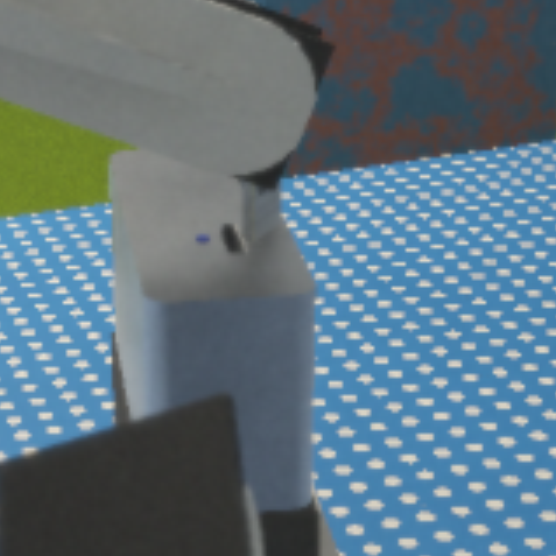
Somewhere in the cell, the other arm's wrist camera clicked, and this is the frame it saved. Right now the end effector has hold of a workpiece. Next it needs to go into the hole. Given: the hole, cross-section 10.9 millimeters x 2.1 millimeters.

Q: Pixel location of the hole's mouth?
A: [232, 238]

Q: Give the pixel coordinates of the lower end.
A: [262, 231]

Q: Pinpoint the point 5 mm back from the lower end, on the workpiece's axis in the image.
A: [262, 196]

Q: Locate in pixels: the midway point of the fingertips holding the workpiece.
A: [298, 108]

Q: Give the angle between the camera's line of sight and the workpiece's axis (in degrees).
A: 74 degrees

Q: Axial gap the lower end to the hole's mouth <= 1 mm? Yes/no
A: Yes

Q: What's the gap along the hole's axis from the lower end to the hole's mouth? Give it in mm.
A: 0.9 mm

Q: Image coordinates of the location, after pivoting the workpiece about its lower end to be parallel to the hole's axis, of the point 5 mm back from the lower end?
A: [263, 197]

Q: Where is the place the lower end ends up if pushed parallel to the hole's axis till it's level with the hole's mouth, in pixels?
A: [262, 237]

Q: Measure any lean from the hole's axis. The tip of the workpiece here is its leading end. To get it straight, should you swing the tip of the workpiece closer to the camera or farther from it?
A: farther

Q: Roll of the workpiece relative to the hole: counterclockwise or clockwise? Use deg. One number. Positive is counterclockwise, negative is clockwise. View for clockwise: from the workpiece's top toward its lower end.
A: -31

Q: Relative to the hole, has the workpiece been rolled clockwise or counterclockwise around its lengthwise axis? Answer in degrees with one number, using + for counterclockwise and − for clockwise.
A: -31

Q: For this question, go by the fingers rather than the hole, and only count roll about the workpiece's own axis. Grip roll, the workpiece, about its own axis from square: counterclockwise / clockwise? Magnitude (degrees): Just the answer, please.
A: Clockwise, 27 degrees
